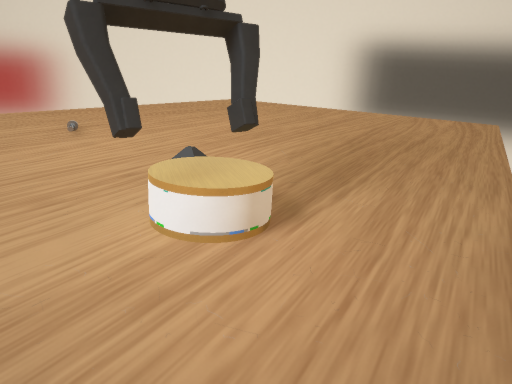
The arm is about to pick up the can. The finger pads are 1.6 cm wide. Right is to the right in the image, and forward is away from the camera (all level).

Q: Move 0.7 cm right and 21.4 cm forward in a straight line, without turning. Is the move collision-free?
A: Yes
